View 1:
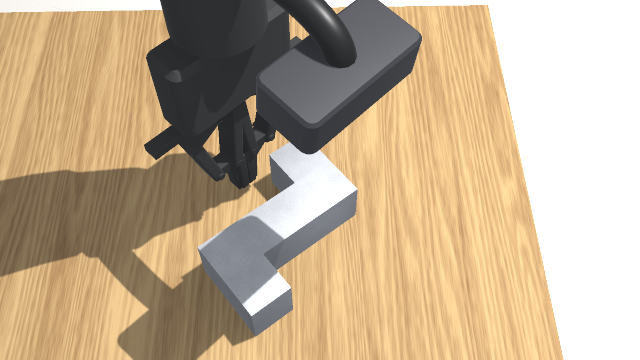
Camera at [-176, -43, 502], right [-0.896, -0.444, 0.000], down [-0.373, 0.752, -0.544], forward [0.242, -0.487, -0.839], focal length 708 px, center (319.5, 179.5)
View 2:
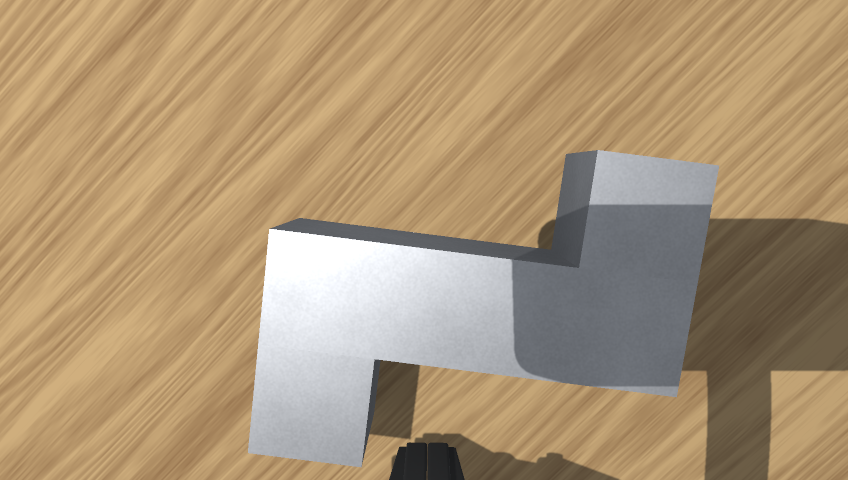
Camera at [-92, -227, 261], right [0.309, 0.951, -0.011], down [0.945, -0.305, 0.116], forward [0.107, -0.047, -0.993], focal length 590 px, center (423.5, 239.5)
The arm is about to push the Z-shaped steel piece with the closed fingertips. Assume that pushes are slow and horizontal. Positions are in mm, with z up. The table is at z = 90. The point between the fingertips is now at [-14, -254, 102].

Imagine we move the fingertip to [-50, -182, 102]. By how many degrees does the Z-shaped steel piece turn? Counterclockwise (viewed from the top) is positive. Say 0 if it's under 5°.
25

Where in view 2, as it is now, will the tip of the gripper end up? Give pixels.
[636, 267]
